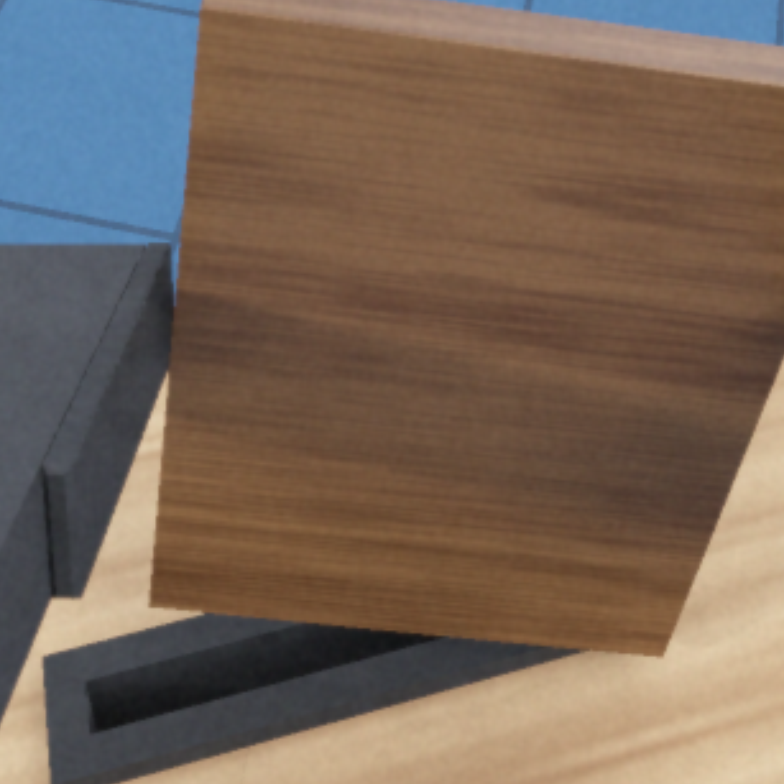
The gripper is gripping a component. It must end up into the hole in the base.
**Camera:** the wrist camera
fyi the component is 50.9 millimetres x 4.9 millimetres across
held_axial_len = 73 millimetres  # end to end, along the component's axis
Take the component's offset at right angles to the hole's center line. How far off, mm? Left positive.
-6 mm
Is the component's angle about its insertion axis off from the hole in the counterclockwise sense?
No.
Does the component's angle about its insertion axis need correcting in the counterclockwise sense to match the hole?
Yes.
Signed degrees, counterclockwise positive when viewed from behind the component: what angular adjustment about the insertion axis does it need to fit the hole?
+16.6
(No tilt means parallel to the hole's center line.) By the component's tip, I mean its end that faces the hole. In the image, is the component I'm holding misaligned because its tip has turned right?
No
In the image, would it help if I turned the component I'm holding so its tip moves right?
Yes
